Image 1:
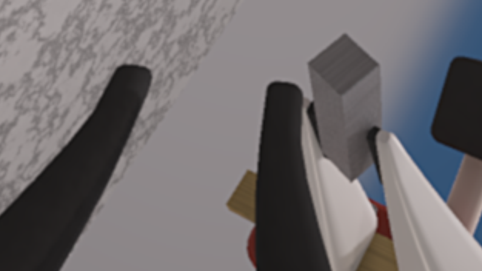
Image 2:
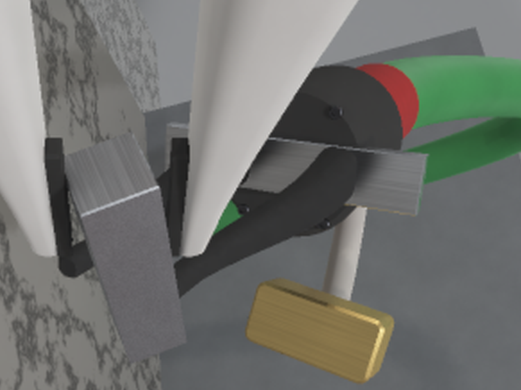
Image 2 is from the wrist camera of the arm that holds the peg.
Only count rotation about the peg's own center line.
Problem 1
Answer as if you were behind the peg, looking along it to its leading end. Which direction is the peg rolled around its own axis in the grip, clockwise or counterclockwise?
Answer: Counterclockwise

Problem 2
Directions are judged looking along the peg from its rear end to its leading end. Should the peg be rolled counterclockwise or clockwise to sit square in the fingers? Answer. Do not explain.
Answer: Clockwise

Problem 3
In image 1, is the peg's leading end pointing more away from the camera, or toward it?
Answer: Toward

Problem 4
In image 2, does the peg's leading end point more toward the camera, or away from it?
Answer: Away

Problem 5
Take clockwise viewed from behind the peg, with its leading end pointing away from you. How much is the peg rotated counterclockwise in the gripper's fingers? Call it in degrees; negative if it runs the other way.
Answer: 19

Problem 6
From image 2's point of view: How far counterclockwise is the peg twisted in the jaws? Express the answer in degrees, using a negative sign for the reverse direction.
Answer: 19
